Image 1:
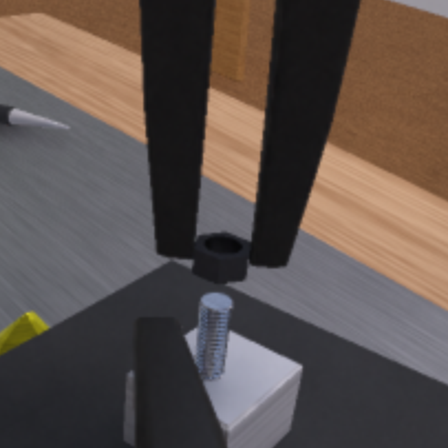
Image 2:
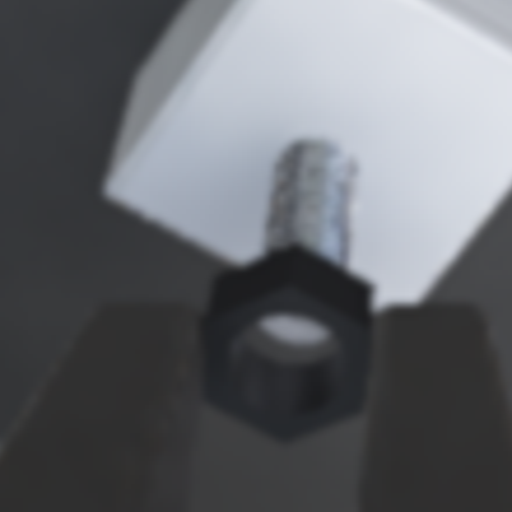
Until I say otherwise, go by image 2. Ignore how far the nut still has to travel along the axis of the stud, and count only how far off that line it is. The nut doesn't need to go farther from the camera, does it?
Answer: Yes, it does.
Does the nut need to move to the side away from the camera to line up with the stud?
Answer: Yes
